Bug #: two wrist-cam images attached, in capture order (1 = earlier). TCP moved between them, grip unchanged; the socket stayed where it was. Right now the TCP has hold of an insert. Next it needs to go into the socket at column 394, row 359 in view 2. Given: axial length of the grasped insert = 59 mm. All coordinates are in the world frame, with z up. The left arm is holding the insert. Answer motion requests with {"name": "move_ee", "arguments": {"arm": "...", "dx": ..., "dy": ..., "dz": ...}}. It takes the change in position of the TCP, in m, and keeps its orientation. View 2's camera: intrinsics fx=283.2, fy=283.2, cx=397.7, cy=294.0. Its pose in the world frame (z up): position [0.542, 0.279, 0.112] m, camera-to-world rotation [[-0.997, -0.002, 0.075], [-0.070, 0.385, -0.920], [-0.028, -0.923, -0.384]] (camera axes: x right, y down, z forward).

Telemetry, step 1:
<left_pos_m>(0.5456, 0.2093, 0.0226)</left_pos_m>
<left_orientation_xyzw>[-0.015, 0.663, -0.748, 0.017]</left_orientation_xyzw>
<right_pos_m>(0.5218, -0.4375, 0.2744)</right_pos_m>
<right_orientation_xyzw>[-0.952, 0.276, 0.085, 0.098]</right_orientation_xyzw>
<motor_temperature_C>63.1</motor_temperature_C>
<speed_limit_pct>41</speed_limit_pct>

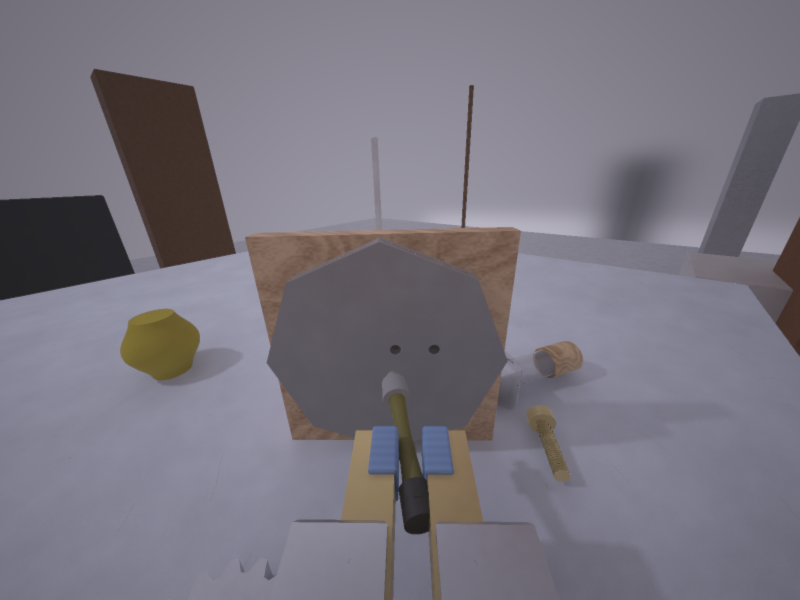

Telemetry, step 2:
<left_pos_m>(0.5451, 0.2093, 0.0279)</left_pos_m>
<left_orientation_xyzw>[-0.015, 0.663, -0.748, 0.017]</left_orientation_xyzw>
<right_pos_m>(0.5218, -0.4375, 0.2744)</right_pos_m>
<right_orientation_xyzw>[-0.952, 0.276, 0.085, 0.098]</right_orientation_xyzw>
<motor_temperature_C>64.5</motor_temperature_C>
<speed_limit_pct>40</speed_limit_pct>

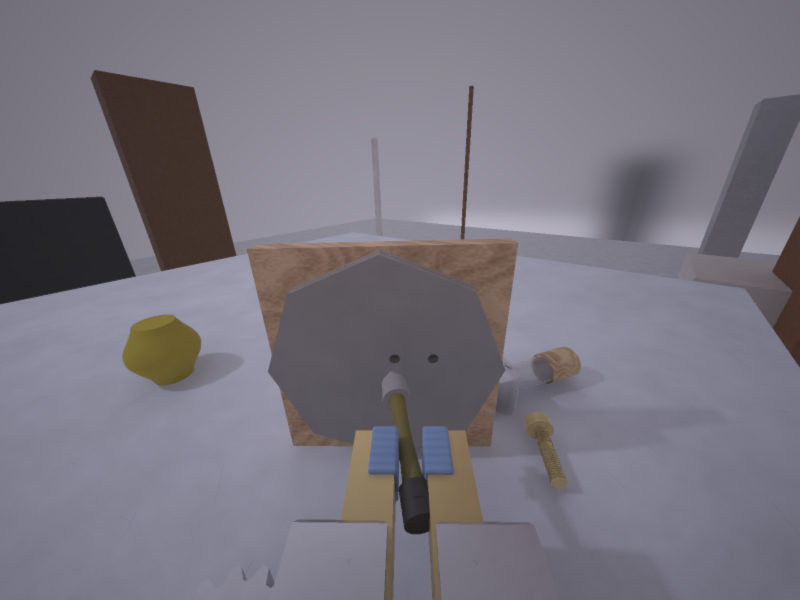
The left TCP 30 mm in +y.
{"name": "move_ee", "arguments": {"arm": "left", "dx": 0.0000, "dy": 0.0300, "dz": 0.0000}}
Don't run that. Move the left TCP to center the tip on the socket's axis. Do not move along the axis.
{"name": "move_ee", "arguments": {"arm": "left", "dx": -0.0009, "dy": 0.0000, "dz": 0.0012}}
